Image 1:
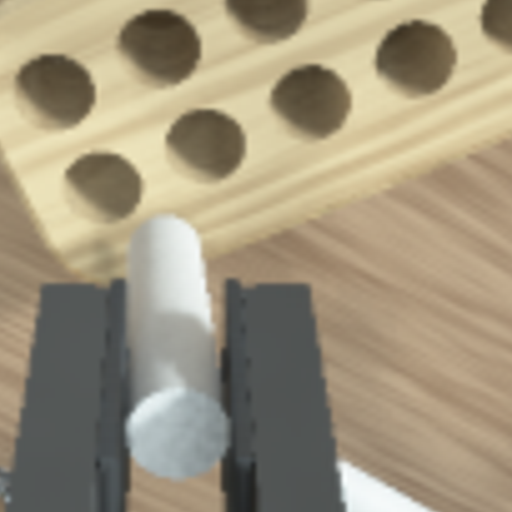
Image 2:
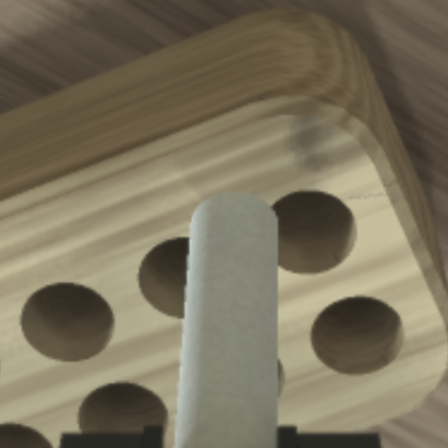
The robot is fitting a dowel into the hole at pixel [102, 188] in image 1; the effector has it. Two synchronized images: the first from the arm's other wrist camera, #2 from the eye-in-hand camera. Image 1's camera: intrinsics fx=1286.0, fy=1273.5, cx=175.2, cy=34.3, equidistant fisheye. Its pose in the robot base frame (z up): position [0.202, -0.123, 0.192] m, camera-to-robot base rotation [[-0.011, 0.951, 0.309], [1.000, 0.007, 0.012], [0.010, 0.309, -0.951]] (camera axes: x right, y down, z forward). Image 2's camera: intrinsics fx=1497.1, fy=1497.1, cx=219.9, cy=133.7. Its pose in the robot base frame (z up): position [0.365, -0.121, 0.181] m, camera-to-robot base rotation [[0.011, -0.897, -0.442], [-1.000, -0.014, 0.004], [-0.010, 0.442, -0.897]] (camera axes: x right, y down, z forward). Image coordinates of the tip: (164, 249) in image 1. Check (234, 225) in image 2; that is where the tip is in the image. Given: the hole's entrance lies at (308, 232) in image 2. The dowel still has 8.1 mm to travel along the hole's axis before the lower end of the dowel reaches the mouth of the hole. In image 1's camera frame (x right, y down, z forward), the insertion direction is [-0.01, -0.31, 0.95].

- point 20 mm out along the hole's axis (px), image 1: (95, 253)
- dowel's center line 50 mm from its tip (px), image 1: (175, 401)
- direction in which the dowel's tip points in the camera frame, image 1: [-0.03, -0.14, 0.99]
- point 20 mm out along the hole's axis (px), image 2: (316, 328)
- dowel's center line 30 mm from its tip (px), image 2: (226, 428)
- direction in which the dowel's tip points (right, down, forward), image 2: [0.03, -0.59, 0.81]
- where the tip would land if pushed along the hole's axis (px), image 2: (234, 190)
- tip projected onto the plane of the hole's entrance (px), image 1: (164, 223)
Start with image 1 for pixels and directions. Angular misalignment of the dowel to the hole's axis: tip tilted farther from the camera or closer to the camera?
farther
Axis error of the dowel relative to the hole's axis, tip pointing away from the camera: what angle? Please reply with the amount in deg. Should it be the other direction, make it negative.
10
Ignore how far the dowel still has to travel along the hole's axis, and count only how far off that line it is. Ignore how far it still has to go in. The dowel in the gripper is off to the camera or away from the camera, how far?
Away from the camera, 5 mm.
